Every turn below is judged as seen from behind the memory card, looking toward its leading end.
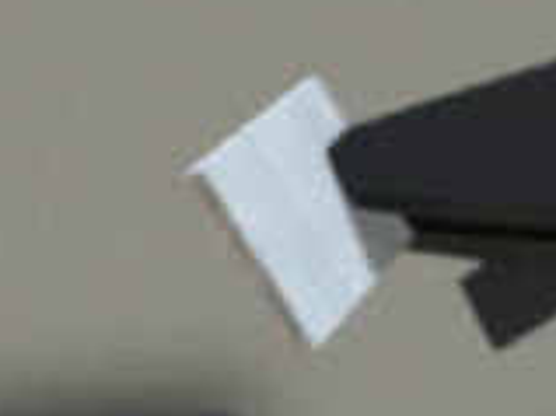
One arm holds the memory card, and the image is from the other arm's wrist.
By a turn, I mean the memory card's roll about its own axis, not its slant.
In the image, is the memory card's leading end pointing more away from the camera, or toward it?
toward
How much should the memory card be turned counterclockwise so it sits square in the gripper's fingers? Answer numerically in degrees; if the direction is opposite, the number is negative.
-9
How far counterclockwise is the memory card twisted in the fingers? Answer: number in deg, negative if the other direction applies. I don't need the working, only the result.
9
